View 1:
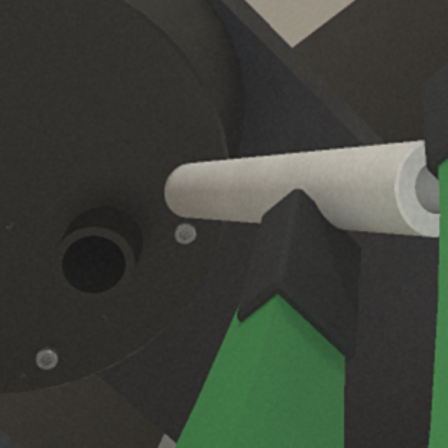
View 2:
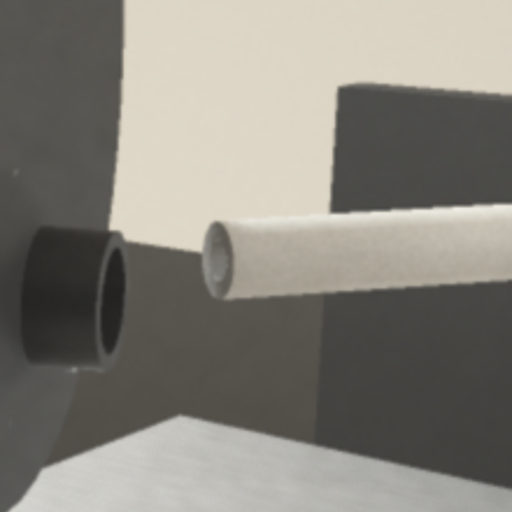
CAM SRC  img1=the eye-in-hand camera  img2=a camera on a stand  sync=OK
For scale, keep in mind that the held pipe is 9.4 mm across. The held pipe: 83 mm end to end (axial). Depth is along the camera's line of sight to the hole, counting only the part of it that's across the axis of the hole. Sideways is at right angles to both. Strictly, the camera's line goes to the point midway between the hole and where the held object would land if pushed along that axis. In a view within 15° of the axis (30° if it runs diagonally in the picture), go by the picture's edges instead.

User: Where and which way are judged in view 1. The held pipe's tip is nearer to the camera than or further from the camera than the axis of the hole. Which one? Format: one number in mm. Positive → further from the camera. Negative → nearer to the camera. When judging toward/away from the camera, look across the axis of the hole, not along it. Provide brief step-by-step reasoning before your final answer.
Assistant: View 1: leading end at [190, 190], hole at [93, 264]
View 2: leading end at [217, 260], hole at [113, 301]
Let g be the gap along the axis, d the offset away from view 1's camera, and s the offset to the right in view 1
s ≈ 11.9 mm
In view 1 it looks -16.9 mm out along the axis: 0.52 g + 0.85 d - 0.05 s = -16.9
In view 2 it looks 12.1 mm out along the axis: 0.98 g - 0.17 d + 0.14 s = 12.1
Solving: g = 6.6 mm, d = -23.2 mm
So: -23.2
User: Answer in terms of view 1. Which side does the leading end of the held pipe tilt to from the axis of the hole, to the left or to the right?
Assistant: Left
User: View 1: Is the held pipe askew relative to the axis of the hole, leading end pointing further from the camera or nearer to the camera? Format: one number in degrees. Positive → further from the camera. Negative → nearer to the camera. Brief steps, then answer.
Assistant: Leading end at [190, 190]
50 mm back along its center line: [301, 189]
If it were straight, that would be at [139, 368]
The difference has a component of 183.2 px nearer to the camera
At about 7.35 px/mm, that's 183.2 / 7.35 = 24.9 mm
Its back end leans asin(24.9 / 50) = 30° that way, so its leading end points further from the camera
So: 30
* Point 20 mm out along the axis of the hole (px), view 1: [65, 327]
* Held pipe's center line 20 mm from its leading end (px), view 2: [368, 251]
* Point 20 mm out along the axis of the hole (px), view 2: [298, 315]
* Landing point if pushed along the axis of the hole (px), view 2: [162, 256]
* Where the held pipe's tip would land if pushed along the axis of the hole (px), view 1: [194, 174]
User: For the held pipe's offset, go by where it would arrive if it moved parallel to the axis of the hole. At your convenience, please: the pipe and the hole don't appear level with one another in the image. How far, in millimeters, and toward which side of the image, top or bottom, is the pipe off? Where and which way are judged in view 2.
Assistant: Toward the top, 5.5 mm
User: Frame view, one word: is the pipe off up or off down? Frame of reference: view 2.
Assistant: up
